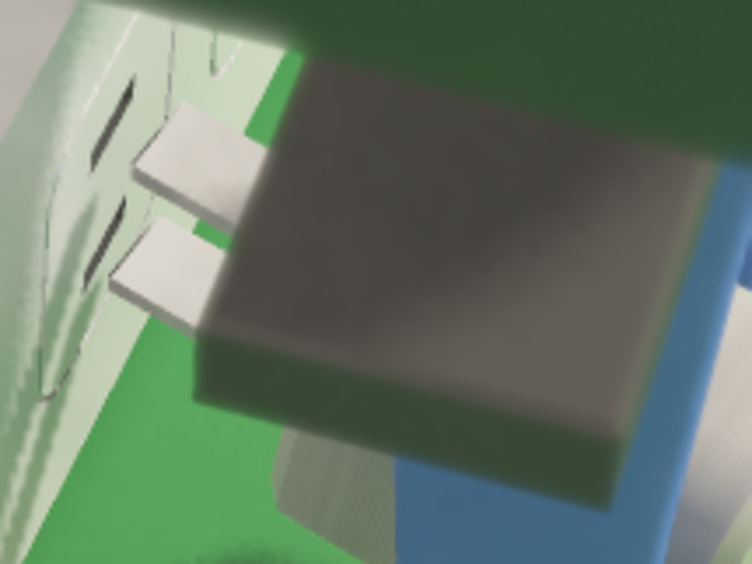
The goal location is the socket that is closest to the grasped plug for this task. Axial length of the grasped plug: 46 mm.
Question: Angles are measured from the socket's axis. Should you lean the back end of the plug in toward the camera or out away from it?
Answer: away

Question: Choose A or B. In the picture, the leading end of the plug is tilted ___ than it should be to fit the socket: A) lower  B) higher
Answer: B

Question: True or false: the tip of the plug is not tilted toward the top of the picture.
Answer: False

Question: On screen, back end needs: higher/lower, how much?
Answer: Higher, 10.8°
